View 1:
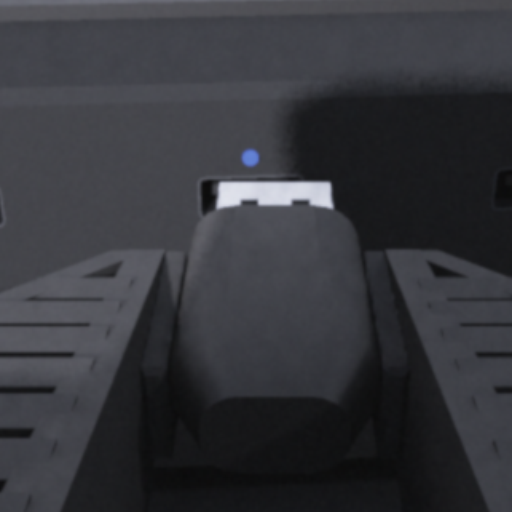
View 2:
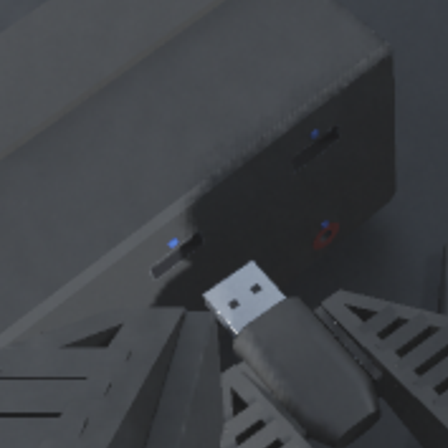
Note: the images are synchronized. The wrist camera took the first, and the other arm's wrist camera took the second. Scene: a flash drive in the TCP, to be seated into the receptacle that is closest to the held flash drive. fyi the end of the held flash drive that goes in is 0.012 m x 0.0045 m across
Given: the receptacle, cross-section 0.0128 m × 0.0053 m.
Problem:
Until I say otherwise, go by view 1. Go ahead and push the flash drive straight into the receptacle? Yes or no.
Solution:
No. Tilt the flash drive's back end 4 degrees right, pivoting on its tip. Shift the flash drive 2.7 mm left and 6.3 mm away from the camera. Then guide it straight in.
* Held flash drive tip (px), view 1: (274, 200)
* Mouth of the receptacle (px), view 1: (251, 197)
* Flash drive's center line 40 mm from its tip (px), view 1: (274, 430)
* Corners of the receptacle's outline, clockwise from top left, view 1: (199, 179), (301, 176), (301, 214), (201, 217)
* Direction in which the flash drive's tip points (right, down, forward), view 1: [0.00, -0.51, 0.86]
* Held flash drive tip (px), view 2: (229, 282)
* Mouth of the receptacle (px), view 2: (177, 255)
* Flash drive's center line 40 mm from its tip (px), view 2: (356, 427)
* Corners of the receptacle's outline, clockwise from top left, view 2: (150, 268), (199, 230), (203, 243), (154, 280)
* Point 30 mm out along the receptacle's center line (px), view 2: (273, 352)
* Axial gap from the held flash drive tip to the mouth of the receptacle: 15.2 mm
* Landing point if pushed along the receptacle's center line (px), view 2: (179, 233)
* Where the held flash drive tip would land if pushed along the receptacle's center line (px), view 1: (266, 147)
